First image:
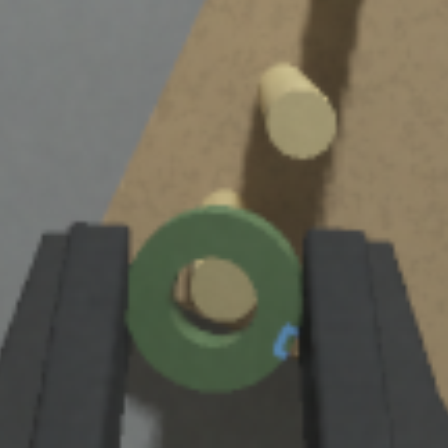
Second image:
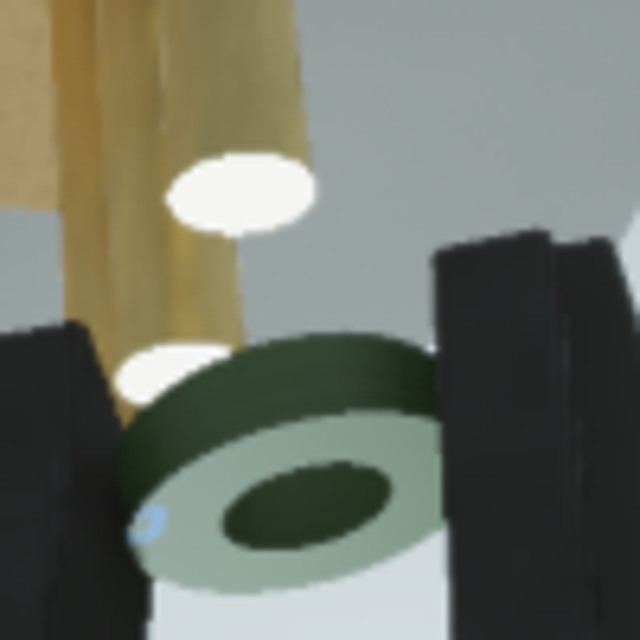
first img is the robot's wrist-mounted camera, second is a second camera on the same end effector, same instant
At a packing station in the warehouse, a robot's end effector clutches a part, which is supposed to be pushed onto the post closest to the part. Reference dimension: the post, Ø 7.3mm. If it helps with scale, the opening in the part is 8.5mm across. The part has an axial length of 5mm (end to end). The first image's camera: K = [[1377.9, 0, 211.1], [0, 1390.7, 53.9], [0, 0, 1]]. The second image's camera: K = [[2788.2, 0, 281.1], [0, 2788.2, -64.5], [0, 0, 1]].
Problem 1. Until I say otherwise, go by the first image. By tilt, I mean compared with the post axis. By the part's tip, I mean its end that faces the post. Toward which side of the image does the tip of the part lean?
Right
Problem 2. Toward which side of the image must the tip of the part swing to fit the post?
Left
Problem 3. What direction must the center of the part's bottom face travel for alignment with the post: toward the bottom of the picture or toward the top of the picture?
down
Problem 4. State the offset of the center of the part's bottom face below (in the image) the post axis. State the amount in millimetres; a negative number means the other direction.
-2.1
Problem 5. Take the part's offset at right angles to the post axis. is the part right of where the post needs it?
no
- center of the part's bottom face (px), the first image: (218, 291)
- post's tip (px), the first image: (225, 286)
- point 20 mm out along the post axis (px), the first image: (225, 333)
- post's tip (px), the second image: (242, 194)
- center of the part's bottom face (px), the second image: (286, 424)
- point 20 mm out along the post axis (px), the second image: (277, 562)
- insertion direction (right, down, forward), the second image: [-0.09, -0.80, 0.60]
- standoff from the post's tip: 12.0 mm
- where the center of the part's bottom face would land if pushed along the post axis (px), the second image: (265, 212)
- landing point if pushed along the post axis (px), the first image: (219, 267)
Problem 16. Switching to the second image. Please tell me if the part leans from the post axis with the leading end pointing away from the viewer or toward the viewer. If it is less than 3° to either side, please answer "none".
none
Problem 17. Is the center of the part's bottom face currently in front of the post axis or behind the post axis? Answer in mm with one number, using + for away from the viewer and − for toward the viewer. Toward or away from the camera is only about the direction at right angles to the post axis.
2.0
